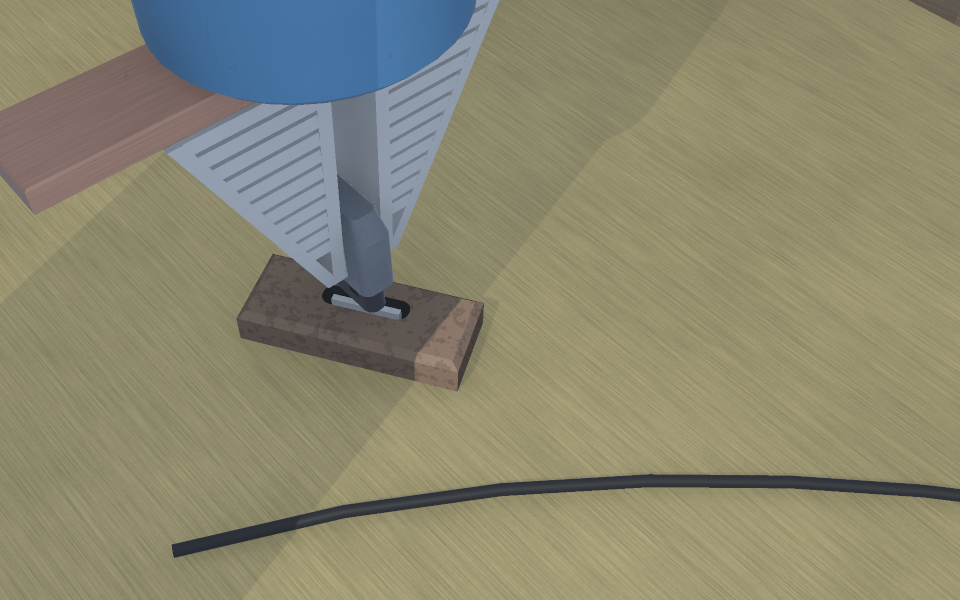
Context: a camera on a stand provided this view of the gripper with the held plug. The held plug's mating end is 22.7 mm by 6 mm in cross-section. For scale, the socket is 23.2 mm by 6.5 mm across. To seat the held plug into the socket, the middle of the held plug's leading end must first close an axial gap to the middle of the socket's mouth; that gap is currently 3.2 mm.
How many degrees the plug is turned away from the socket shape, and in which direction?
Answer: 33° clockwise

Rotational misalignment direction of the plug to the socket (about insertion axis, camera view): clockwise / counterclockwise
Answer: clockwise

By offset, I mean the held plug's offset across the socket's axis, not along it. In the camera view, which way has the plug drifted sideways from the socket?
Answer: To the left

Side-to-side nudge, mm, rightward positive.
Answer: 3 mm

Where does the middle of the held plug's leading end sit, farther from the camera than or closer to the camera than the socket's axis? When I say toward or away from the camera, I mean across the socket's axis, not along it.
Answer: farther

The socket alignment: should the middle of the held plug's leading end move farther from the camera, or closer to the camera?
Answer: closer
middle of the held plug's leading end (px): (353, 284)
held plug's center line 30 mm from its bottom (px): (340, 200)
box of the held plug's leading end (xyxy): [321, 258, 385, 312]
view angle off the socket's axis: 41°
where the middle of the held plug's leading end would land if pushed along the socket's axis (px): (353, 293)
